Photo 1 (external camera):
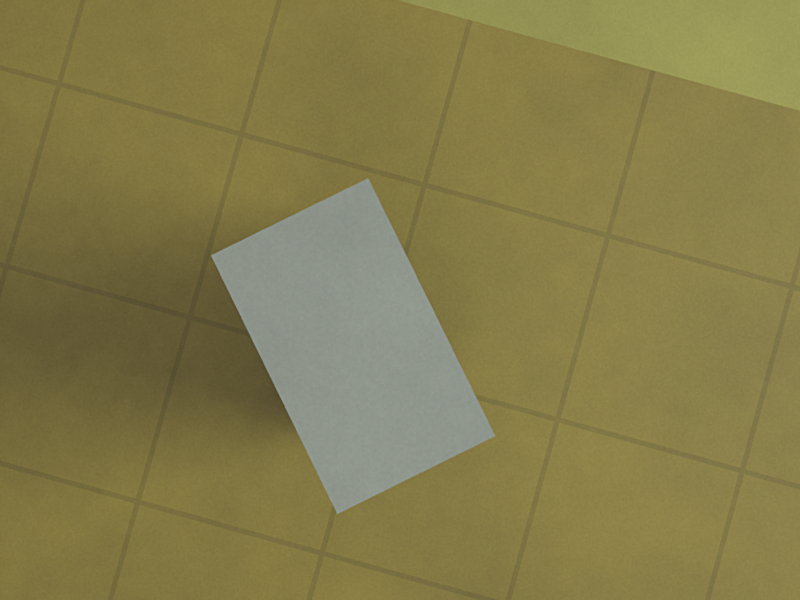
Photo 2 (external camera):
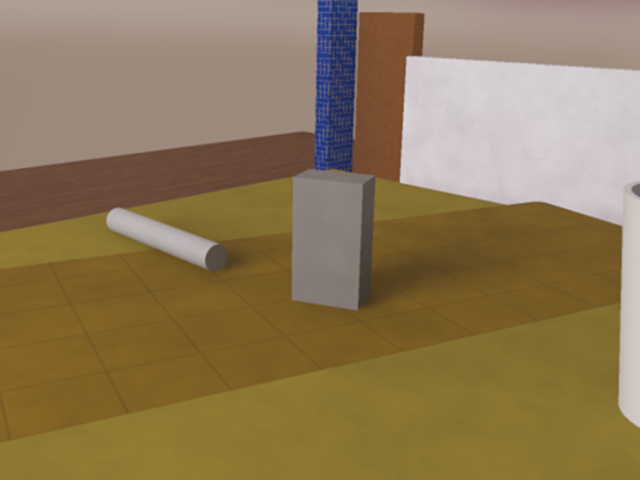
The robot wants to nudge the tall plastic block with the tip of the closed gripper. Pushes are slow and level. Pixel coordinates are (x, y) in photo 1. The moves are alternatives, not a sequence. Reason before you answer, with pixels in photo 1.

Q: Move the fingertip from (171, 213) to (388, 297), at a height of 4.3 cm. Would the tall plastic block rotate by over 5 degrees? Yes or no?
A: Center of mass: (365, 336)
Looking along the push, its line passes 1.0 cm left of the center of mass.
Pushing on the left turns it clockwise.
Answer: Yes

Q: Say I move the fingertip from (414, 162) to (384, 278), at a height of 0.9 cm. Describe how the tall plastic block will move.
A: Center of mass: (365, 336)
The line of the push goes through the center of mass.
The fingertip meets that side 49° from head-on, so it slides along it, and the force ends up right of the center of mass.
That turns it counterclockwise.
Answer: It slides, and turns counterclockwise by about 10° (seen from above).
